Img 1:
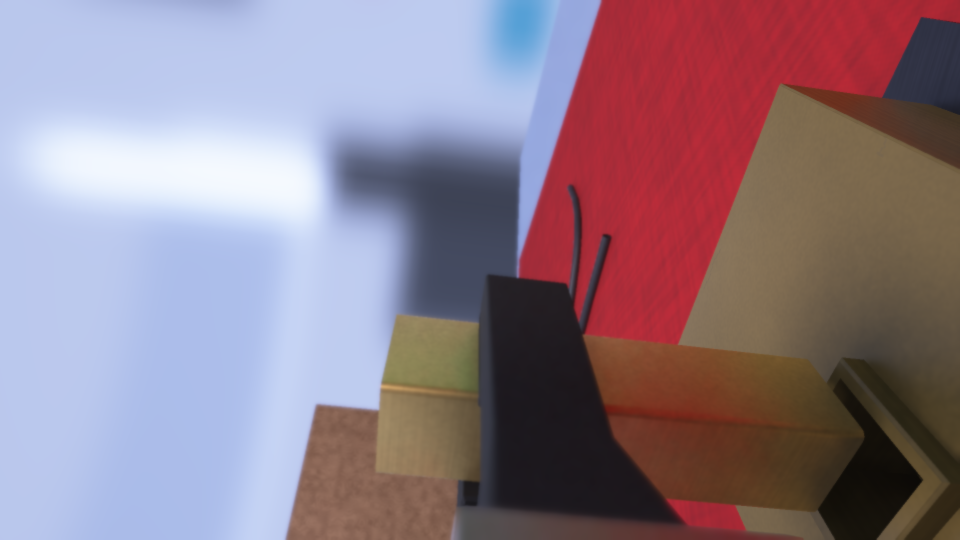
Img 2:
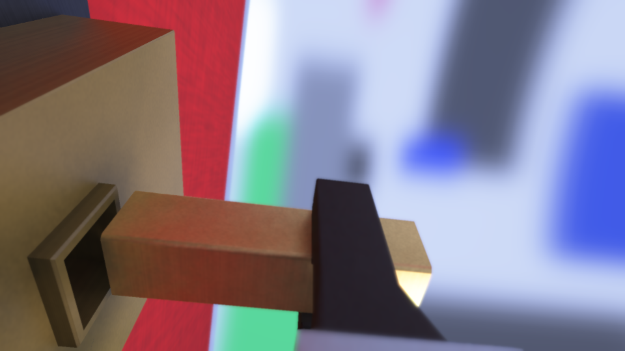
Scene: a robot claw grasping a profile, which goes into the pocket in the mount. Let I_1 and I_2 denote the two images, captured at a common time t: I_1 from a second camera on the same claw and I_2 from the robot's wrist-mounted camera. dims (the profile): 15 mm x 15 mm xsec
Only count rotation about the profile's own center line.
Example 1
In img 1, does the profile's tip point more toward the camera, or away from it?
Away
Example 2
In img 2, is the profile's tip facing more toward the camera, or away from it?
Away
